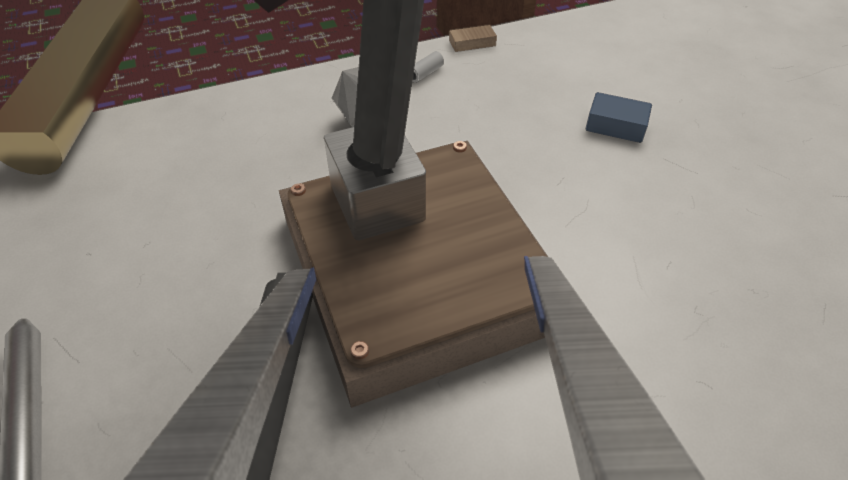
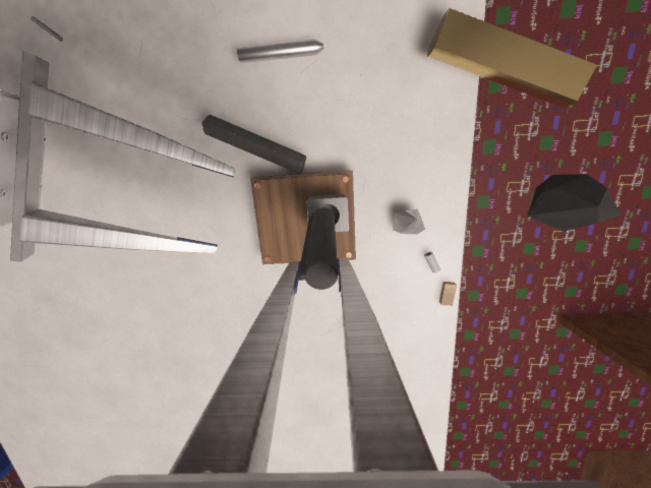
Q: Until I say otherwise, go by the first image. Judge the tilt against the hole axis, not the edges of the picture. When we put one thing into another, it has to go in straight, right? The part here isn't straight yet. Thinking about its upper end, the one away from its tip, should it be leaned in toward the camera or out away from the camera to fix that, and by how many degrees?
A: In toward the camera, 3 degrees.

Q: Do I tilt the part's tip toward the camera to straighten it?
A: No.

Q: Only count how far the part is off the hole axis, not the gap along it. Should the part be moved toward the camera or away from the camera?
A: away from the camera

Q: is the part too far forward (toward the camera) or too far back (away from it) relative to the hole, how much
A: too far forward, 3.6 mm

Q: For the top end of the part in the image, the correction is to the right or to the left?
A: left

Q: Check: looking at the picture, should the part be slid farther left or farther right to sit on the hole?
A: Farther left
